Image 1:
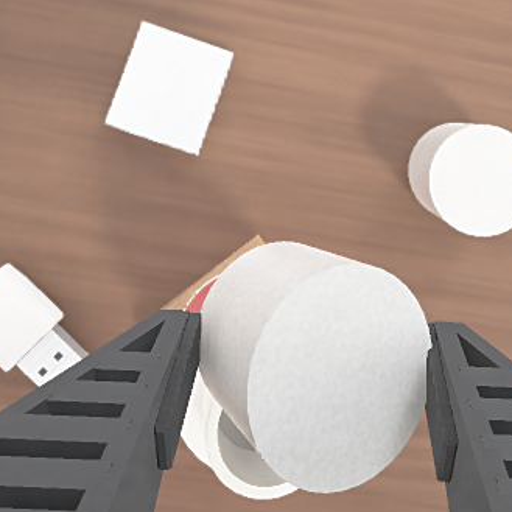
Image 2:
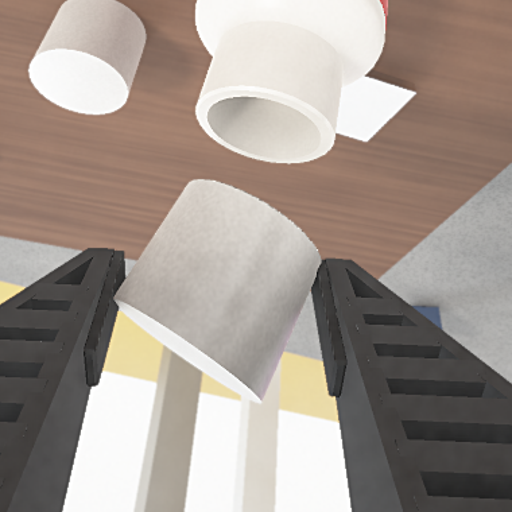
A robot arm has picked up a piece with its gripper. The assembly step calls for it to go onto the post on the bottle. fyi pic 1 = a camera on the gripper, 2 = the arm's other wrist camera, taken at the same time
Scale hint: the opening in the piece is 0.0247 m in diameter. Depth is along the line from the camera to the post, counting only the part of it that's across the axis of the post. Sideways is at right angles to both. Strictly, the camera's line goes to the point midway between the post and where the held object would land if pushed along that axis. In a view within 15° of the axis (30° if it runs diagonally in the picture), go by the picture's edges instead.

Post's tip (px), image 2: (262, 130)
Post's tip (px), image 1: (271, 428)
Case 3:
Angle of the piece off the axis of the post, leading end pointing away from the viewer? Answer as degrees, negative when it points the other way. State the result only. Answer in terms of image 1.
-7.1
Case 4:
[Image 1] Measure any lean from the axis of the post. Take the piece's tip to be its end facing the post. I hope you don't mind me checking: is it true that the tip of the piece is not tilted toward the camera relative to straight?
No
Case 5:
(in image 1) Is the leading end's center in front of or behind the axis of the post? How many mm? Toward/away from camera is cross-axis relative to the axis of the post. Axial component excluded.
In front, 18 mm
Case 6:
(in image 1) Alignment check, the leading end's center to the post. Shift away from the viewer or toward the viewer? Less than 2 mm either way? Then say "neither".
Away
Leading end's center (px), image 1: (277, 327)
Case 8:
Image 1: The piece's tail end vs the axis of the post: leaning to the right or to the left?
Right
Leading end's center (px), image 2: (251, 225)
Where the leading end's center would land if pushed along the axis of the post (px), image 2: (261, 179)
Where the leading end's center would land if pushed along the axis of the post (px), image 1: (270, 314)
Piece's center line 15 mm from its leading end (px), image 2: (207, 305)
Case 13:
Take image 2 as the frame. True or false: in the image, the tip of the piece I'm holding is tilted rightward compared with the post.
True
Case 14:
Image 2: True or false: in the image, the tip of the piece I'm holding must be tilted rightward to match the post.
False
